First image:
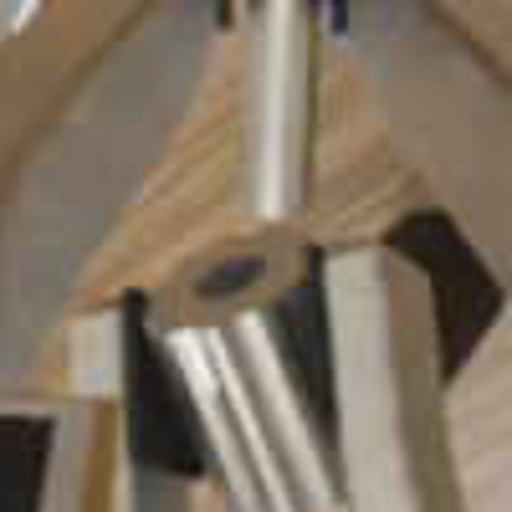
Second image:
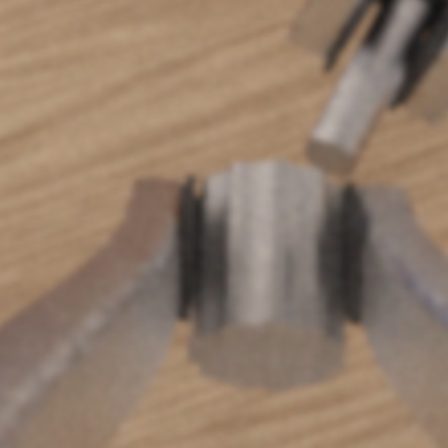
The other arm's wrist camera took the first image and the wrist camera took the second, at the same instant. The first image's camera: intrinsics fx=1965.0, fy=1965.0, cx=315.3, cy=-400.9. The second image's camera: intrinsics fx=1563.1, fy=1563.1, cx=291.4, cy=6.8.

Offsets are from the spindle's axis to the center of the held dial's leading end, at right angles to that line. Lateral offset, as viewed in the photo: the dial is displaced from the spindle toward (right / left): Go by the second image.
Left

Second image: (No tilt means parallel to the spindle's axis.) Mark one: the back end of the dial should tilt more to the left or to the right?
left

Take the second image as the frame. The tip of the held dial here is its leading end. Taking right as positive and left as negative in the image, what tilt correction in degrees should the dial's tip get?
23°

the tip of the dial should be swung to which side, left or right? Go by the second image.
right
